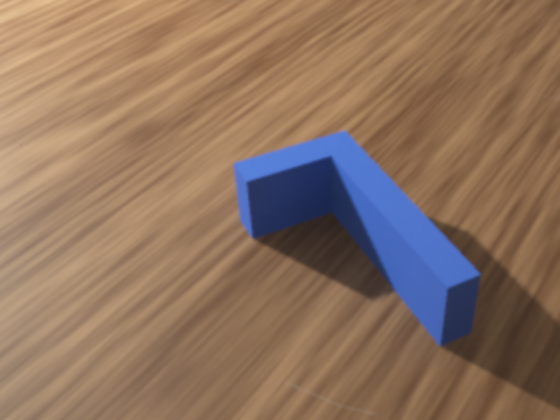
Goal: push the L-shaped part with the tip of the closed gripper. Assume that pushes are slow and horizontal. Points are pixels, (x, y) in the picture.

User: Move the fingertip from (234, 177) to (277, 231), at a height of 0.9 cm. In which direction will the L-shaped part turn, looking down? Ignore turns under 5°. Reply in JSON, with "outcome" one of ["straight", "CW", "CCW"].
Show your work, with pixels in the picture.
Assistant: In the picture, it goes mostly down.
The center of mass is at (358, 217). Projected to the push's height, it's at (358, 230).
The push's line passes left of the center of mass.
Pushing down, left of the center of mass, turns it counterclockwise.
Answer: {"outcome": "CCW"}
